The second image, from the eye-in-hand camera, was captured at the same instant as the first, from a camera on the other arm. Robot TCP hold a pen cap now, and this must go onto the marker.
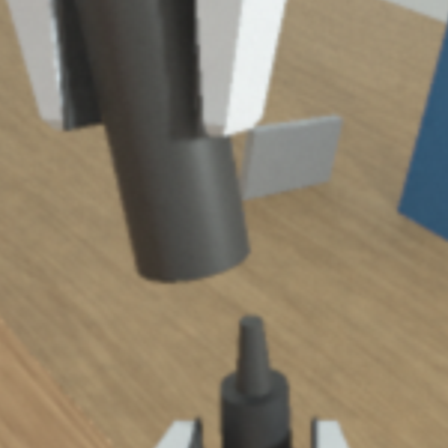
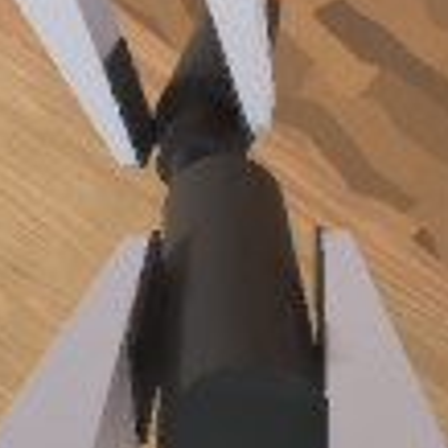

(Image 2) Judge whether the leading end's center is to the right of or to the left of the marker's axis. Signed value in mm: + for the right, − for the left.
6.2
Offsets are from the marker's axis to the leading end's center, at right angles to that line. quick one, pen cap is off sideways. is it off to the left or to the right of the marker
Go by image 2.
to the right
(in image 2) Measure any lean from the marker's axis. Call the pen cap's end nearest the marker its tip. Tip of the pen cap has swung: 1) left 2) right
1
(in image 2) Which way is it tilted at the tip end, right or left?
left
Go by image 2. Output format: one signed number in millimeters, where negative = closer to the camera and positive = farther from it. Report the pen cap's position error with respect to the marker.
-4.0
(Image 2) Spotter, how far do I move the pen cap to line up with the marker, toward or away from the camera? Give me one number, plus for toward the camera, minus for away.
-4.0 mm
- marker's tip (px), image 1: [251, 320]
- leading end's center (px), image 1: [194, 261]
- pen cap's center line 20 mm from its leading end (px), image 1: [165, 116]
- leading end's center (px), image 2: [224, 209]
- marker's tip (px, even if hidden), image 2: [180, 194]
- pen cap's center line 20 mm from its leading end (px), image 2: [231, 291]
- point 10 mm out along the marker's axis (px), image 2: [168, 226]
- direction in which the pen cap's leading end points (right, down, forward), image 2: [-0.11, -0.23, 0.97]
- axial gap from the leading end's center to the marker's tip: 9.3 mm
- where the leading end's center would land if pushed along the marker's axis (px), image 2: [231, 181]
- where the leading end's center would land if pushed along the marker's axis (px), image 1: [198, 320]
